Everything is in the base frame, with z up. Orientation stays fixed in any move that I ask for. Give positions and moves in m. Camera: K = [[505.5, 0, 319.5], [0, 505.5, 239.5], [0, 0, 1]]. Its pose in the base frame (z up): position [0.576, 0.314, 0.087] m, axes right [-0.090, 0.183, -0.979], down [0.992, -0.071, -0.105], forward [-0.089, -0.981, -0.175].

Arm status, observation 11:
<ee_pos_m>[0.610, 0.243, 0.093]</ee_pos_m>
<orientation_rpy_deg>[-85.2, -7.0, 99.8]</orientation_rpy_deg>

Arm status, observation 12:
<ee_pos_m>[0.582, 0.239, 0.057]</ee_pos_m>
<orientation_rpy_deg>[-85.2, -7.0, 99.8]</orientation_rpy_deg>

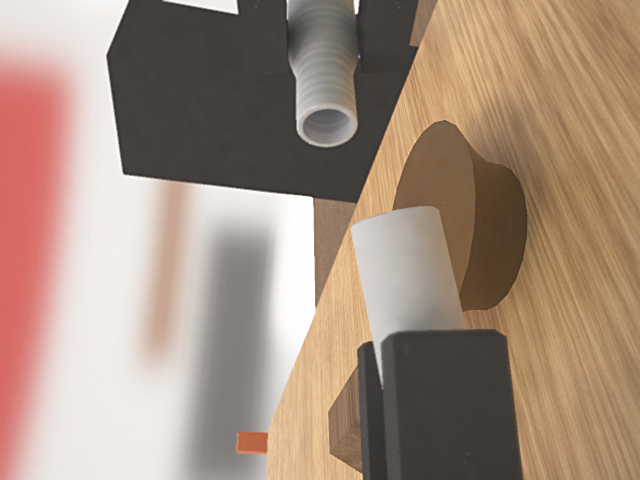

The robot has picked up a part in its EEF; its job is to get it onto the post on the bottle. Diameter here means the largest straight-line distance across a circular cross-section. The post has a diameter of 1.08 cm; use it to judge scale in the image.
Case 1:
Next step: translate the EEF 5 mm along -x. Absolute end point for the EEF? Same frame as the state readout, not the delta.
[0.577, 0.239, 0.057]
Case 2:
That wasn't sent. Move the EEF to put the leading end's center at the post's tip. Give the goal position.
[0.566, 0.229, 0.067]
